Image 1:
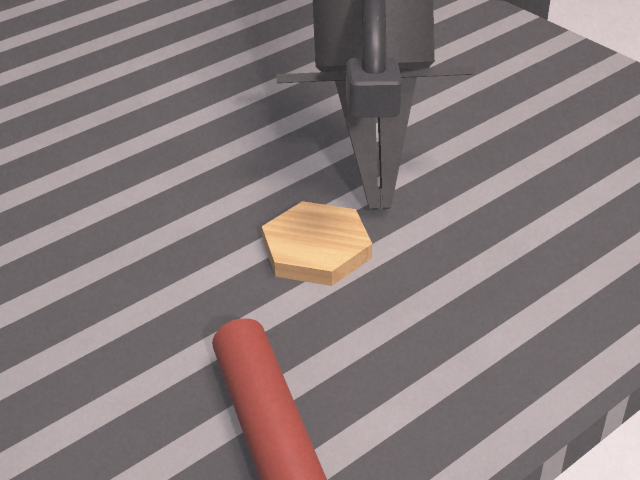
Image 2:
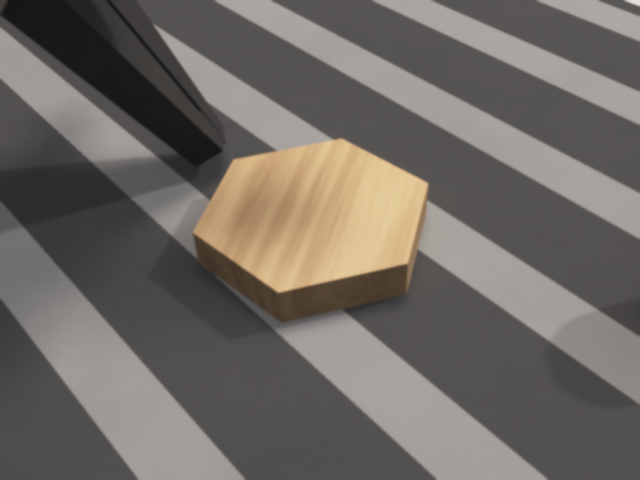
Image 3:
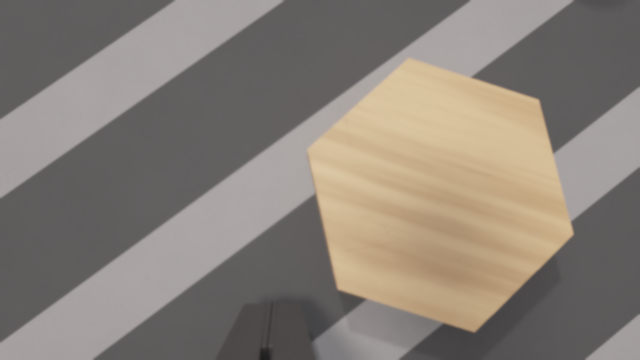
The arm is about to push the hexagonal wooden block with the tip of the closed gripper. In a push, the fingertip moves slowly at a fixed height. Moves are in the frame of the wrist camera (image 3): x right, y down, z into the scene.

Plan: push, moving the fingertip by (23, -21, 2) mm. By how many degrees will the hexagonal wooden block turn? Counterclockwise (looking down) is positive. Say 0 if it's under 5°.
0
